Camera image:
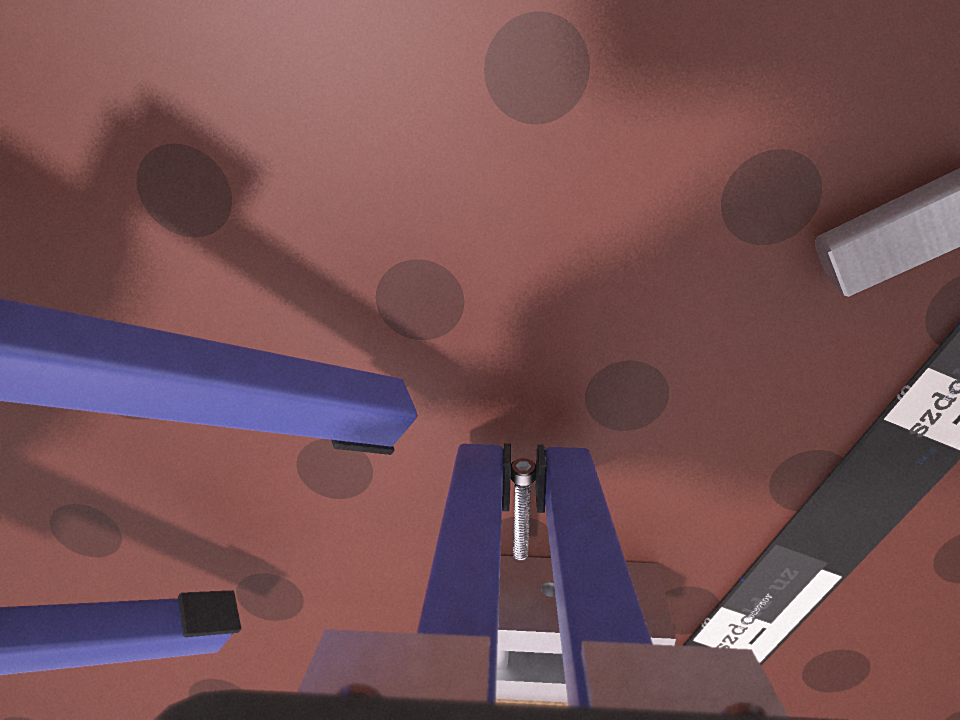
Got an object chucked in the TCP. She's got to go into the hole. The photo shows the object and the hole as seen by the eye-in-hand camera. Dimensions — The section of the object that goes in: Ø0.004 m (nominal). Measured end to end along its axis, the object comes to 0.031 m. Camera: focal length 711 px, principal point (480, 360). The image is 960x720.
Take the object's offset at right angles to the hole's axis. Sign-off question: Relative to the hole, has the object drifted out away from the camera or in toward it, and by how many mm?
Out away from the camera, 2 mm
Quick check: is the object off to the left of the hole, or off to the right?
It's off to the left.
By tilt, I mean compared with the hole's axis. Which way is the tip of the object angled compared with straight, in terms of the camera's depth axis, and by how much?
Away from the camera, 5°
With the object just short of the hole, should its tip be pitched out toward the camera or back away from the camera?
Out toward the camera
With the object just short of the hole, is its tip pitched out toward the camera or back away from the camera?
Back away from the camera
